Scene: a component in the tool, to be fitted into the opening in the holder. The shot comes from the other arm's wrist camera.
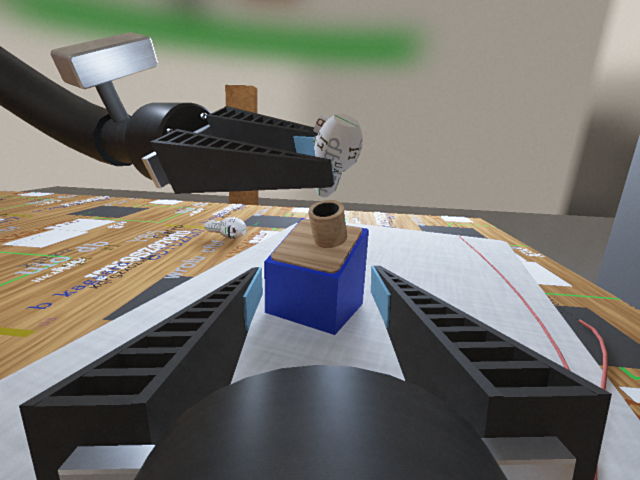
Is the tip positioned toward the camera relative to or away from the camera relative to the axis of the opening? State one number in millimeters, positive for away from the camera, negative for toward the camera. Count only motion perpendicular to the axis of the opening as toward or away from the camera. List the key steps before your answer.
Tip at (323, 193), opening at (325, 209)
Gap along the axis ≈ 12.1 mm
Pushed straight in, it lands at (325, 208)
Its miss has a component of 0.8 px away from the camera
Scale that way ≈ 0.77 px/mm
Offset = 0.8 / 0.77 = 1.0 mm
Final answer: 1.0
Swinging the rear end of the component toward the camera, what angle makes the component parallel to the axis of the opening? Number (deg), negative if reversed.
-10
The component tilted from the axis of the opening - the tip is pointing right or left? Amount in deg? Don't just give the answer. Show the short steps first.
Tip at (323, 193)
50 mm back along its center line: (345, 124)
If it were straight, that would be at (310, 117)
The difference has a component of 32.6 px right
At about 1.76 px/mm, that's 32.6 / 1.76 = 18.5 mm
Its rear end leans asin(18.5 / 50) = 22° that way, so its tip points left
Final answer: Left, 22°
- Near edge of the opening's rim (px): (326, 216)
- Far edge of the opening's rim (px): (324, 203)
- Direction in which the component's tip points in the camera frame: [-0.24, 0.68, 0.69]
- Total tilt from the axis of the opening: 24°
